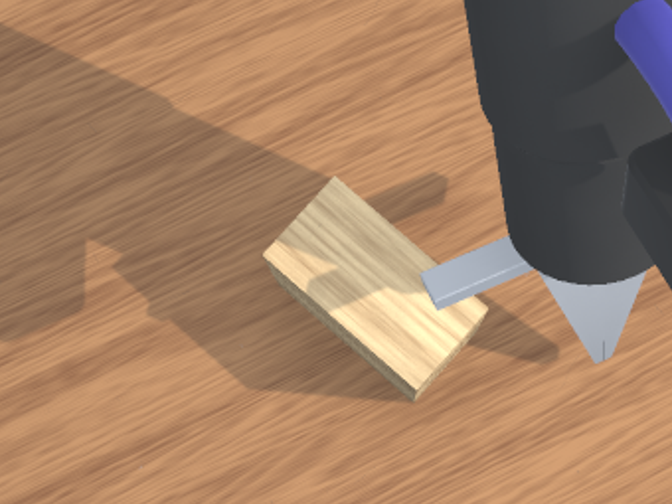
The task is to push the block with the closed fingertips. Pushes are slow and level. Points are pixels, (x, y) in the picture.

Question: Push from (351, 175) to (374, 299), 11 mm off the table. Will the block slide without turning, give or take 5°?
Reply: No
